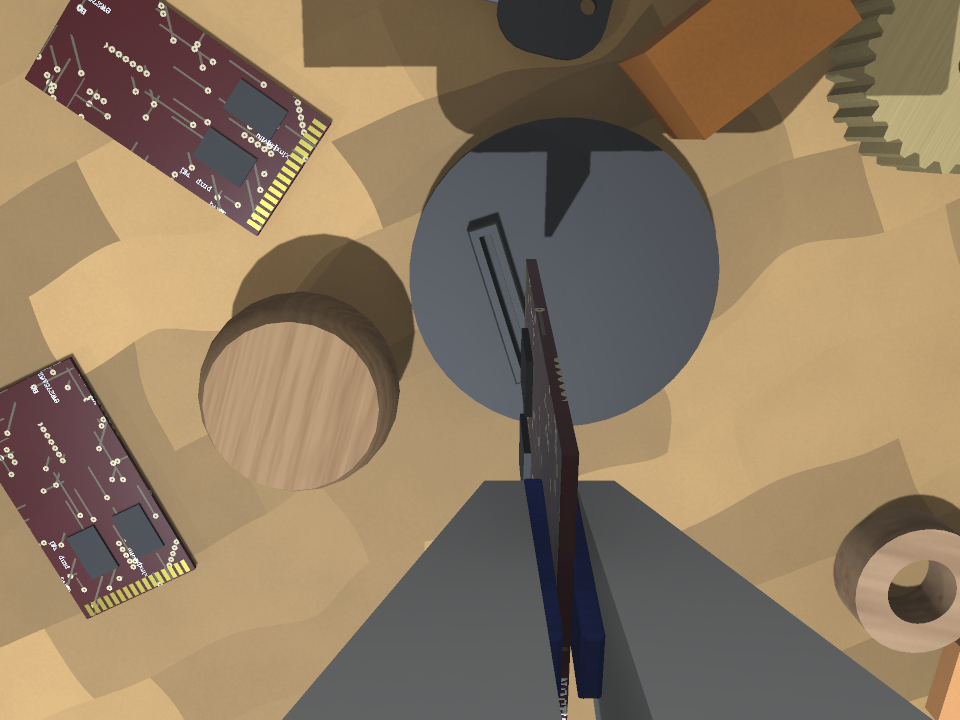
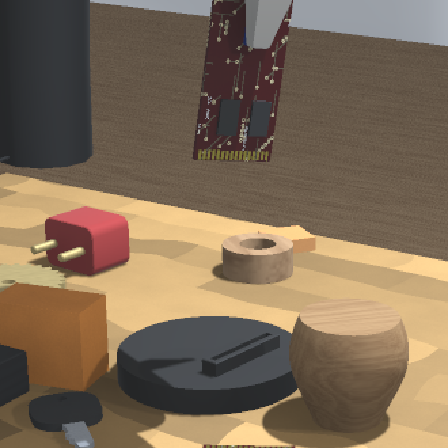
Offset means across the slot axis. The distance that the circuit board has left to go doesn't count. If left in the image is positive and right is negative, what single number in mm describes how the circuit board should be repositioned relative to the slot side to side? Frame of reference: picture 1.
-1.2 mm
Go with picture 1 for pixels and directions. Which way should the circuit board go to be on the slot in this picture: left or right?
right
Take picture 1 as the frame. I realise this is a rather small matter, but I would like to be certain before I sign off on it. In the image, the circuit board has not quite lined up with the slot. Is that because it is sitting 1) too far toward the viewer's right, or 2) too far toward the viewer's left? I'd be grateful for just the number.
2
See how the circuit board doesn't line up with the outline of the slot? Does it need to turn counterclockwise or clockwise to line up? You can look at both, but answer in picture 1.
counterclockwise
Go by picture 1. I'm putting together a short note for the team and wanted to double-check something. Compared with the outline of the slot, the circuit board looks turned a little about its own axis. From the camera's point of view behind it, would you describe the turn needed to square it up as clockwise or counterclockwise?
Counterclockwise
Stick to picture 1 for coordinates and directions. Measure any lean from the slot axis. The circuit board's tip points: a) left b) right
b
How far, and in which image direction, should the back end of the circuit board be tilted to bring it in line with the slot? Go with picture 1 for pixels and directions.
2° to the right
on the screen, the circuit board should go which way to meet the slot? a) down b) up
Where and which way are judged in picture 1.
a
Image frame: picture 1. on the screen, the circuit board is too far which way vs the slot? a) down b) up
b
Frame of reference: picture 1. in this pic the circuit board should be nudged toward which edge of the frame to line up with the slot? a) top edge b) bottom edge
b
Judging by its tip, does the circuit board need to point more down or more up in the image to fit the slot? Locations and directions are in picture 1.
down
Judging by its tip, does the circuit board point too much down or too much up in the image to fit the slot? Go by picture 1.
up
